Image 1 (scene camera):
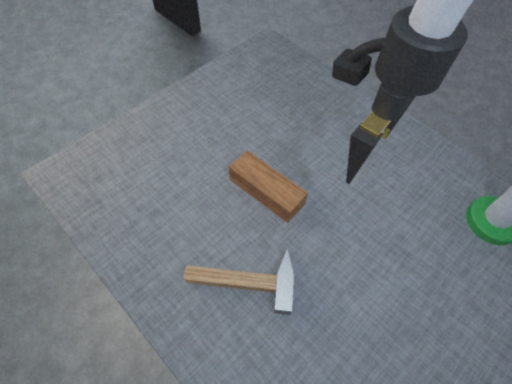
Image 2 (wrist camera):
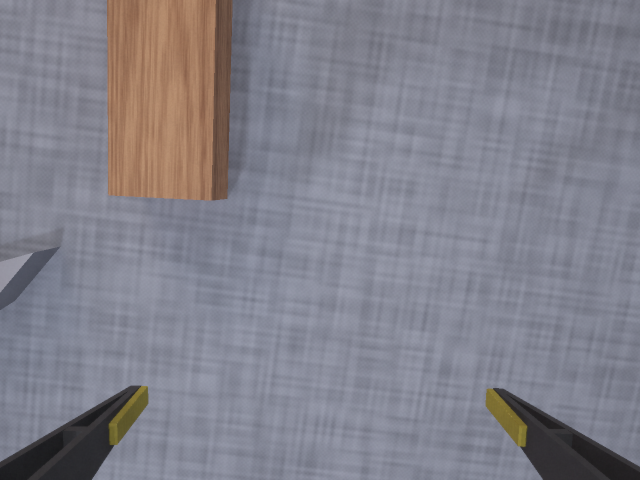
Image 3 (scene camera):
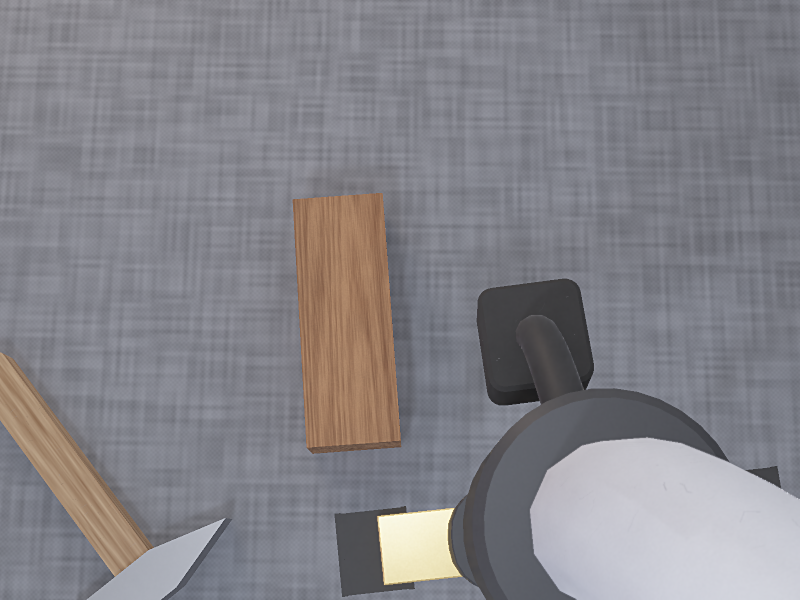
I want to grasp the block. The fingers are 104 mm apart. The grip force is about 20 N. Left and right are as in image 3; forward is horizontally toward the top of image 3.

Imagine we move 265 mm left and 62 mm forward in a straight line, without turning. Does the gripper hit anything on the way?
No
